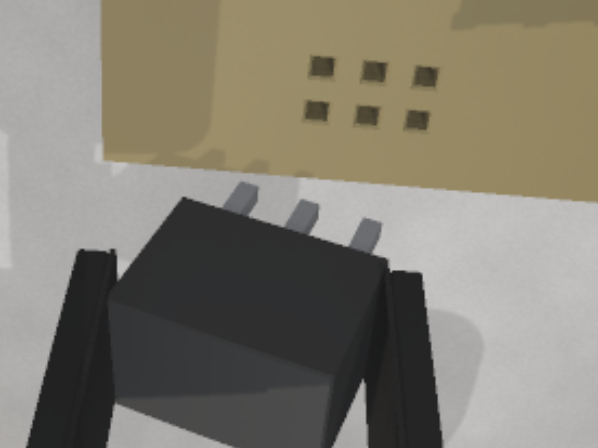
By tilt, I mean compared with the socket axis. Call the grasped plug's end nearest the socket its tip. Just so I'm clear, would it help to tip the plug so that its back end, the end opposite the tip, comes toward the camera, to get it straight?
No

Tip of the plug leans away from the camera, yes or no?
Yes

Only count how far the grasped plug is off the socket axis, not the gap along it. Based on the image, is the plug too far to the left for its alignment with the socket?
Yes

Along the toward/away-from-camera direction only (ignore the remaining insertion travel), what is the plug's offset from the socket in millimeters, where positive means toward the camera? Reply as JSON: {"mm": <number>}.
{"mm": 1.8}

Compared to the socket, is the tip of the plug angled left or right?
Right.

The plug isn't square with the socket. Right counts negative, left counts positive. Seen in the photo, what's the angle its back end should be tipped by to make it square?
-20°
